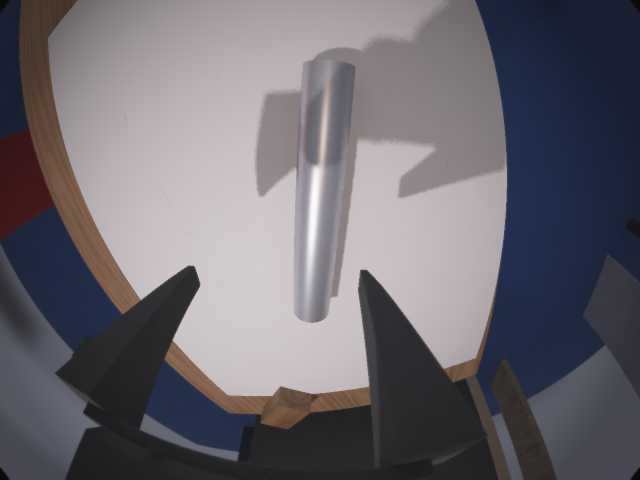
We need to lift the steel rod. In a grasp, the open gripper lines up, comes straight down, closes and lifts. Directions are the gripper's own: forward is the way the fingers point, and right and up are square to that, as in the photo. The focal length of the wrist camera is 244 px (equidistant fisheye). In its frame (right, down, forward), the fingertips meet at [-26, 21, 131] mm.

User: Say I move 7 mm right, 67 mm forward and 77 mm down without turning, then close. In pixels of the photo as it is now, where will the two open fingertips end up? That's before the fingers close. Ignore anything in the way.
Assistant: [254, 298] and [351, 300]

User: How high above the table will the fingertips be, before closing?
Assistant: 12 mm

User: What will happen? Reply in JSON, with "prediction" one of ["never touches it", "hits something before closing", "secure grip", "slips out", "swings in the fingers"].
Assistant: {"prediction": "swings in the fingers"}
